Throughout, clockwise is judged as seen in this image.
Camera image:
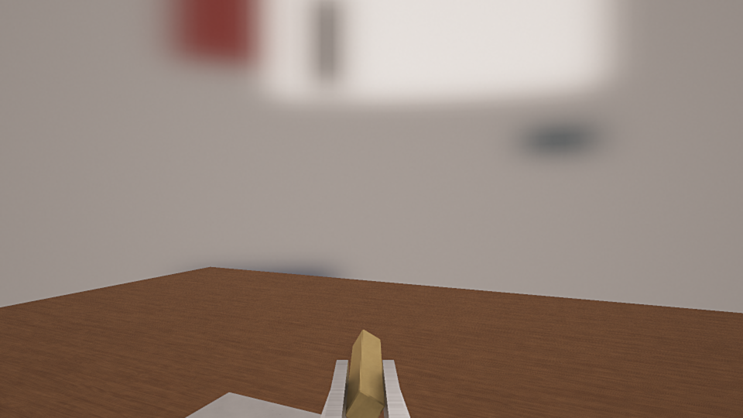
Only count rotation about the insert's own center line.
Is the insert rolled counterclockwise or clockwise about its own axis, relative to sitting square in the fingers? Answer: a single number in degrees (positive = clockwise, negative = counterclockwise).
31
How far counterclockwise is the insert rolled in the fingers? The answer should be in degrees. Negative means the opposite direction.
-31
